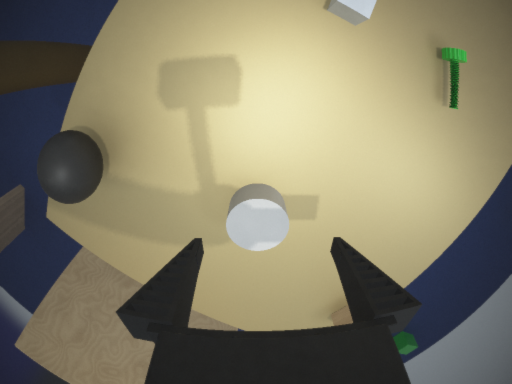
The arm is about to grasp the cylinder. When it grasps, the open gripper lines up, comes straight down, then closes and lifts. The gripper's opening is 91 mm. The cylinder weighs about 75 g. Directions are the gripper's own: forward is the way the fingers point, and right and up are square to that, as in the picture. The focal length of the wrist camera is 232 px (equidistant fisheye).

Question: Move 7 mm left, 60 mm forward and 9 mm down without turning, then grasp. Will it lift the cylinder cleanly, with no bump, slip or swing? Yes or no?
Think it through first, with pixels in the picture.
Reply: Open fingertips: (208, 212) and (305, 212)
Their height above the table: 22 mm
Way in: clear.
The fingers overlap it by 11 mm from their tips.
Width at the pads: 56 mm
Once gripped, the pads press on it about 5° from head-on.
Weight: about 75 g
Center of mass: (257, 217), 9 mm horizontally from the middle of where it's gripped
The pads can hold that.
Answer: Yes
